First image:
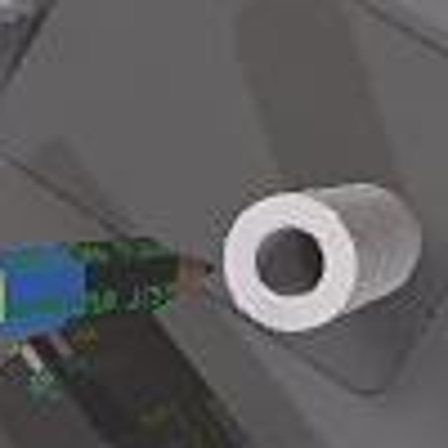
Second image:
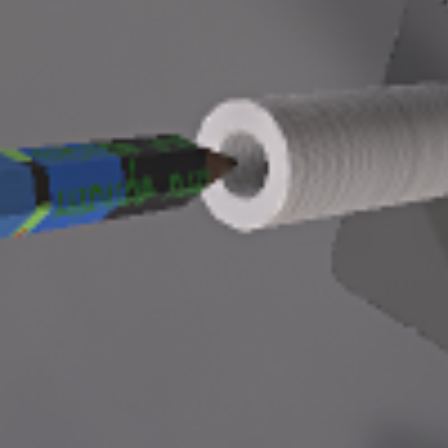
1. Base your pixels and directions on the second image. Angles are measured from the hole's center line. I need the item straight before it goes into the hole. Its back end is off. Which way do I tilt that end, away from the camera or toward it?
Away from the camera.
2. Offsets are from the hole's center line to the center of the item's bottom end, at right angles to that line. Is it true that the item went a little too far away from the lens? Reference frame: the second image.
No
